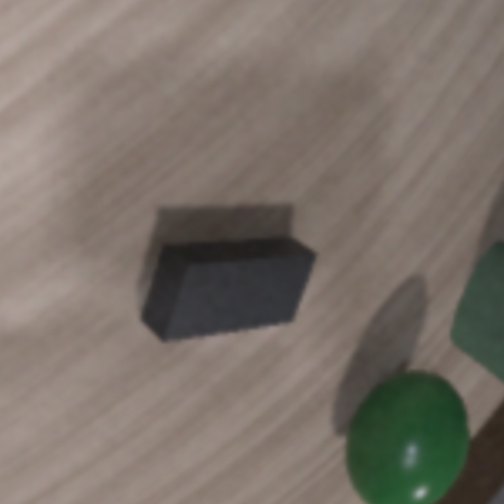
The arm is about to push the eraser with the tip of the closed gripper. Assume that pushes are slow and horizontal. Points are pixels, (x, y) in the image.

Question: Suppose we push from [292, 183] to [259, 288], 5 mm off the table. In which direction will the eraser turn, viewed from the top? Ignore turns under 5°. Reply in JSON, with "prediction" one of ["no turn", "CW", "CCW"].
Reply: {"prediction": "CW"}
